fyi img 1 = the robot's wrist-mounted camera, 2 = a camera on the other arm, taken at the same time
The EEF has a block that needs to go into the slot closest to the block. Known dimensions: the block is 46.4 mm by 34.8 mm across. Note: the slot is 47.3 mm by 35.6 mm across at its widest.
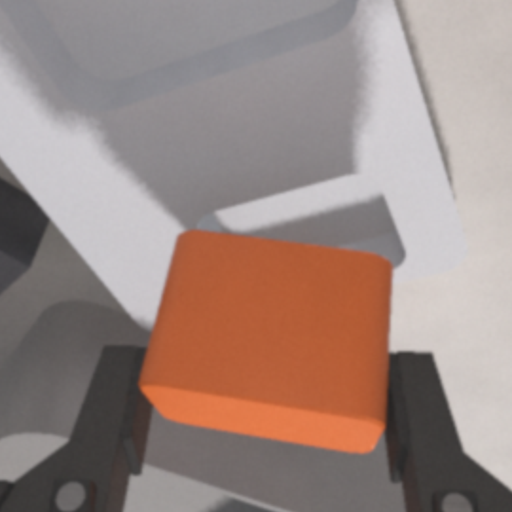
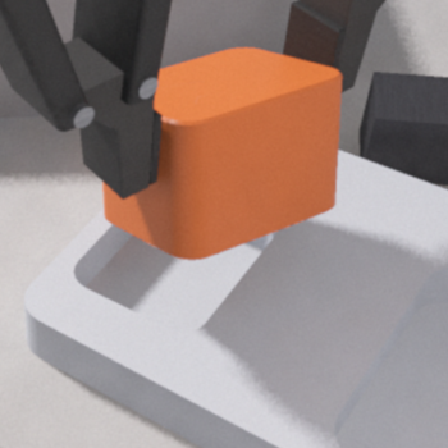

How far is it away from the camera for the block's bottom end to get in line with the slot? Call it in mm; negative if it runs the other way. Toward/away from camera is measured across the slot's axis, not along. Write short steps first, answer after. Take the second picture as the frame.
The second picture: leading end at [217, 211], slot at [176, 248]
The first picture: leading end at [283, 272], slot at [302, 243]
Let g be the gap along the axis, d the offset away from the second picture's camera, and s the offset to the right in the second picture
s ≈ 8.8 mm
In the second picture it looks 9.7 mm out along the axis: 0.7 g + 0.71 d - 0.02 s = 9.7
In the first picture it looks -4.4 mm across the axis (right is positive): -0.72 d - 0.69 s = -4.4
Solving: g = 16.5 mm, d = -2.3 mm
=> +2.3
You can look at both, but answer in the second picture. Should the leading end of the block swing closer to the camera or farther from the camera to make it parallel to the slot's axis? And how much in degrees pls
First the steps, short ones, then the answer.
Leading end at [217, 211]
30 mm back along its center line: [217, 89]
If it were straight, that would be at [231, 110]
The difference has a component of 26.6 px farther from the camera
At about 2.81 px/mm, that's 26.6 / 2.81 = 9.5 mm
Its back end leans asin(9.5 / 30) = 18° that way, so its leading end points closer to the camera
=> 18° farther
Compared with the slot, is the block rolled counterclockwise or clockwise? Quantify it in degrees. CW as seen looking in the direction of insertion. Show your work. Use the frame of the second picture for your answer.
Across its leading end, its midline runs from [140, 239] to [289, 185]
Matched to the slot, that would run from [168, 249] to [261, 177]
So it's rolled about 21° clockwise
=> 21° clockwise
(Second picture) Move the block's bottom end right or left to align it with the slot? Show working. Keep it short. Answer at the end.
Leading end at [217, 211], slot at [176, 248]
Gap along the axis ≈ 16.4 mm
Pushed straight in, it lands at [211, 259]
Its miss has a component of 36.4 px right
Scale that way ≈ 4.13 px/mm
Offset = 36.4 / 4.13 = 8.8 mm
=> Left
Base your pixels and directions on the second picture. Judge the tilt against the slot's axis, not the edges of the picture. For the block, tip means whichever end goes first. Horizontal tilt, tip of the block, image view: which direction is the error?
Right
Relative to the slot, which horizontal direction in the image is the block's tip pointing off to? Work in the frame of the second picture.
Right
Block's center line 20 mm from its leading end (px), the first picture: [270, 361]
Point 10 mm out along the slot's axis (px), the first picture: [303, 273]
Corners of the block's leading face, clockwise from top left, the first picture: [176, 226], [393, 255], [376, 312], [196, 286]
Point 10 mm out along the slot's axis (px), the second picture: [178, 220]
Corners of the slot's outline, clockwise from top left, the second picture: [162, 170], [286, 221], [191, 340], [63, 276]
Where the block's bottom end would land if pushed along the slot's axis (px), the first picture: [284, 221]
